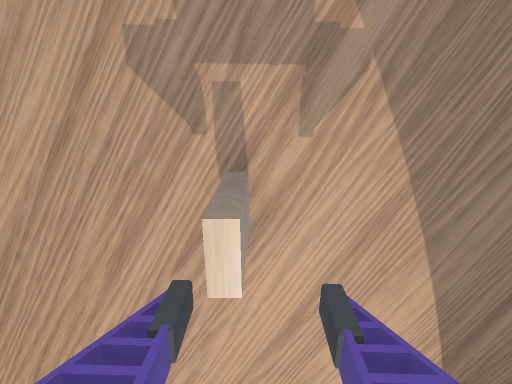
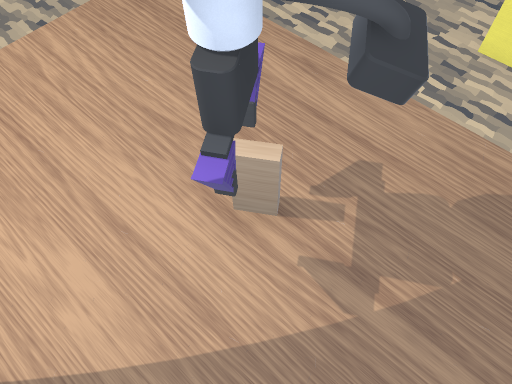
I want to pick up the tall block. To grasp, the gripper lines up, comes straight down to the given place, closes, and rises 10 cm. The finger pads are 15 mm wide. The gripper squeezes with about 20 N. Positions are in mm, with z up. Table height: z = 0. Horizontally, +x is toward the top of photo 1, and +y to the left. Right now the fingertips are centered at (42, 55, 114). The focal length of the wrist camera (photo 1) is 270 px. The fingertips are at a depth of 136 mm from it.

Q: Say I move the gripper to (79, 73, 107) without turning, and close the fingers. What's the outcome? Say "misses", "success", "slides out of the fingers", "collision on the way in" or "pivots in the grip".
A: misses
